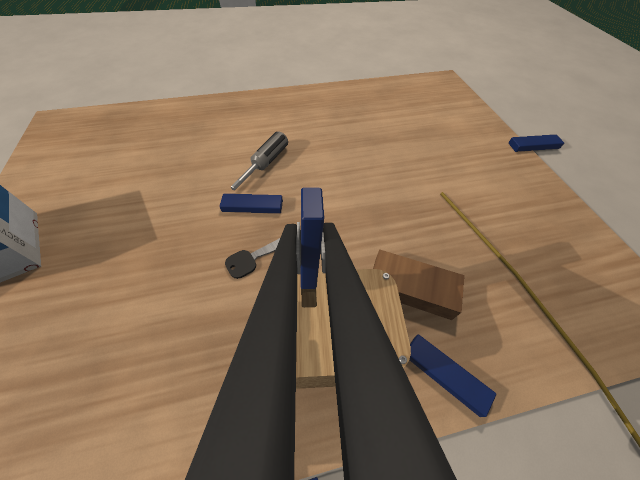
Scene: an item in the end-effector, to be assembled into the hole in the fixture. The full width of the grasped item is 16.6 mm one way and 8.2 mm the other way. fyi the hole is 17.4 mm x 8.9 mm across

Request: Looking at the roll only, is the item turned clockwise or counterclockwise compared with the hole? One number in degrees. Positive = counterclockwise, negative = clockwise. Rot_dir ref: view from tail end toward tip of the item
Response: 0

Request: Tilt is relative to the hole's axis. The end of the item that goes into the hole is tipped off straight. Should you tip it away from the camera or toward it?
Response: away

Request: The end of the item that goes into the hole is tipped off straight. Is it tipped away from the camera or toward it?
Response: toward

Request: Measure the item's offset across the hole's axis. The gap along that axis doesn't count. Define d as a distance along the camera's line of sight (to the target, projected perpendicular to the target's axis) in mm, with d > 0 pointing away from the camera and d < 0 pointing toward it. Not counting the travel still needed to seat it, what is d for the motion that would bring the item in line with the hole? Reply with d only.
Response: -1.7

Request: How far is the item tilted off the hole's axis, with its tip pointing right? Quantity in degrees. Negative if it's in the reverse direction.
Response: -3
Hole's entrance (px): (308, 293)
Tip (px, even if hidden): (308, 275)
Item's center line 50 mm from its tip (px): (311, 210)
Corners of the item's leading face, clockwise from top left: (301, 263), (314, 262), (315, 288), (302, 288)
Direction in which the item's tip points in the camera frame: [-0.06, 0.60, 0.80]
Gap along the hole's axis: 19.5 mm
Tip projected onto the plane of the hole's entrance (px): (308, 290)
